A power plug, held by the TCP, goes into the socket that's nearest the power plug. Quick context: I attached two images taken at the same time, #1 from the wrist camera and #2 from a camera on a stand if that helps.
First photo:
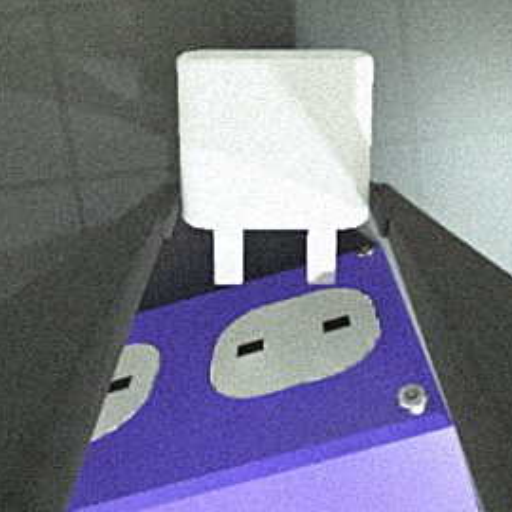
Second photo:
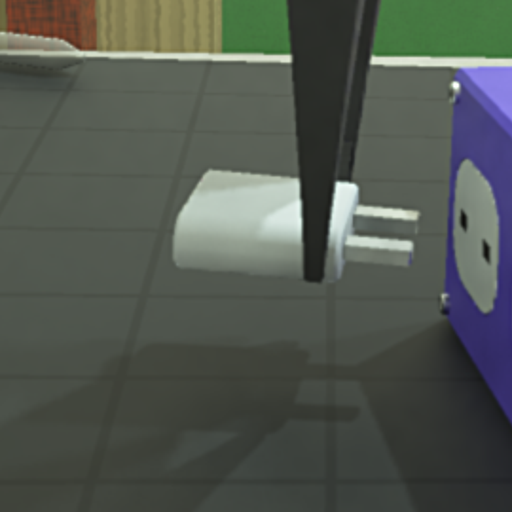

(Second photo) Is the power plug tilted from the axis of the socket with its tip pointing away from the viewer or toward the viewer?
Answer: Toward
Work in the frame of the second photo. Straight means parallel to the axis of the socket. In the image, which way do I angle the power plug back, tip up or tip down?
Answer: Tip up
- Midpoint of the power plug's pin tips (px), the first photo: x=275, y=280
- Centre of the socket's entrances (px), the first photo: x=293, y=335
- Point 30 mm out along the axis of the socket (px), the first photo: x=256, y=224
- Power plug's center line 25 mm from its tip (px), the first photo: x=275, y=182
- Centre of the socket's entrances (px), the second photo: x=474, y=235
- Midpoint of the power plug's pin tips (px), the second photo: x=415, y=238
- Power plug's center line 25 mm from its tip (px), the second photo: x=314, y=228
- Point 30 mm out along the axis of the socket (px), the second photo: x=356, y=241
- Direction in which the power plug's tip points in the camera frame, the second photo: [1.00, 0.10, 0.02]
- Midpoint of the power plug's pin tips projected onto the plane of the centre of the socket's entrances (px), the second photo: x=474, y=235
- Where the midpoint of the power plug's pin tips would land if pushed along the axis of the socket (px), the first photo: x=293, y=336
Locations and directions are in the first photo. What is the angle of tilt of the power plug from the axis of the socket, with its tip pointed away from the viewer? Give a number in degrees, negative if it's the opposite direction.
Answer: 5
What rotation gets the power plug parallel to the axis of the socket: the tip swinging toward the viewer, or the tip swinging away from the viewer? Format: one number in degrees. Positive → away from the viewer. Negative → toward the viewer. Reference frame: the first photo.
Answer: -5
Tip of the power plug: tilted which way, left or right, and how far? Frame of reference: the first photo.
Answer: 16° to the left
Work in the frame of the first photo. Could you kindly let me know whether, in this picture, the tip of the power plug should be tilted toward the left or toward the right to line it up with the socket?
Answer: The tip should be tilted toward the right.
